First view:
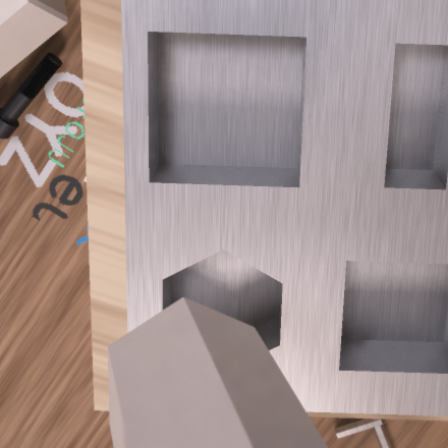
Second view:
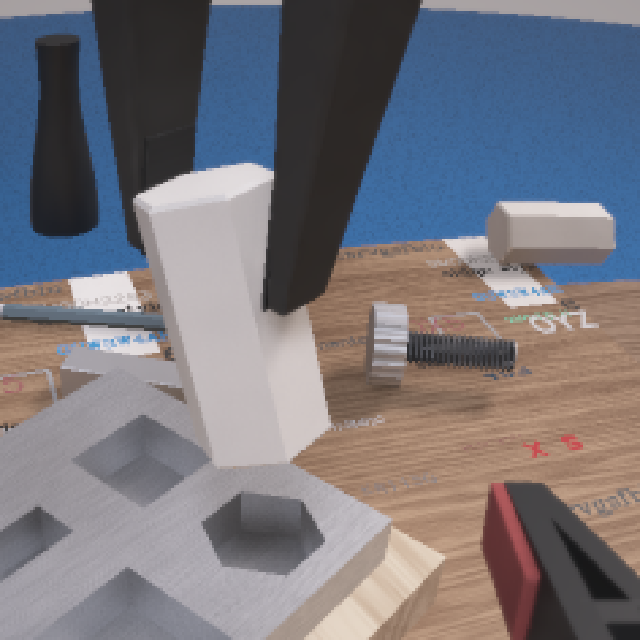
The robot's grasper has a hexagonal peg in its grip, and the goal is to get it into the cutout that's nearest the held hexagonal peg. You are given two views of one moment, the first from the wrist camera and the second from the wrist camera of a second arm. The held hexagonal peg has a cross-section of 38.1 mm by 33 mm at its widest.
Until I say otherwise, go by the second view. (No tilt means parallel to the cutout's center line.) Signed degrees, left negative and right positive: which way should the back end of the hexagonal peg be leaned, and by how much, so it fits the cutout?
+15.3°
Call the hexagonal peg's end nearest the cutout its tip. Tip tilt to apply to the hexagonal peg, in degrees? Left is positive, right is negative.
+15.3°
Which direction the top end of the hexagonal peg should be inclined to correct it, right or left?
It should be inclined to the right.
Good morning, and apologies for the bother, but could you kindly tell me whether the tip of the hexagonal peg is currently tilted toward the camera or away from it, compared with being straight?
Toward
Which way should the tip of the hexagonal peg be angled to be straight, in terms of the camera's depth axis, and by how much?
Away from the camera, 9.8°
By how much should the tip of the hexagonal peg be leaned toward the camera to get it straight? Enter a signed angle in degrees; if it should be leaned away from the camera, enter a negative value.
-9.8°
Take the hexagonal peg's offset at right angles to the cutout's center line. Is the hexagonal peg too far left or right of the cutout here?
left
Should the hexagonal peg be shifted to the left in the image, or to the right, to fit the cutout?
It should be shifted to the right.
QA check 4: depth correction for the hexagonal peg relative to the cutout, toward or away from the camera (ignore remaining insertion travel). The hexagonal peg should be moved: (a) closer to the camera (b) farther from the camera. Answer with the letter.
b
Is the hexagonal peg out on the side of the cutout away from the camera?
No
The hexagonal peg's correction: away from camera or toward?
Away from the camera.
